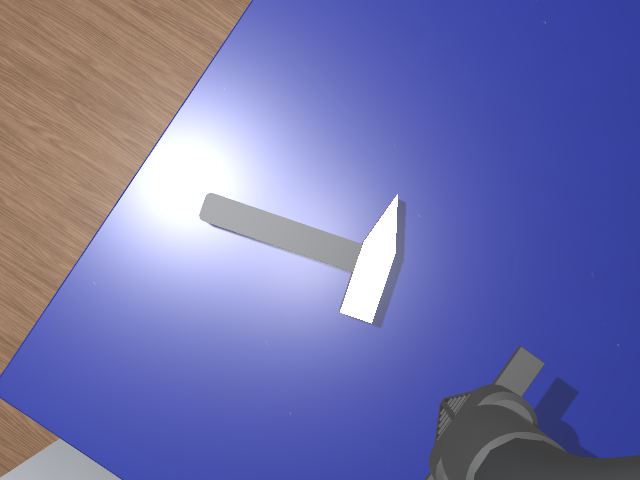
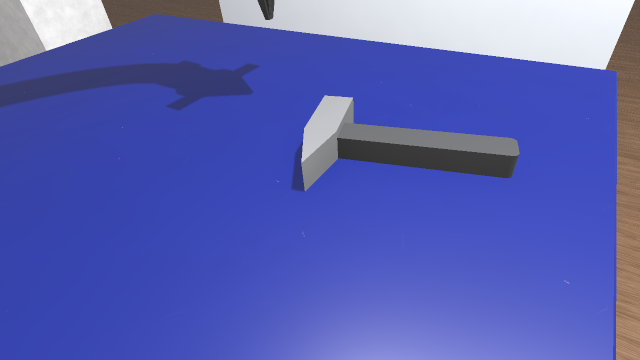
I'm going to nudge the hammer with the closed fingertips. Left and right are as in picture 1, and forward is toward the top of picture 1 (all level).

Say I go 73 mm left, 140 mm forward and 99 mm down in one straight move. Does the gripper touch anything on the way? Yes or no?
Yes
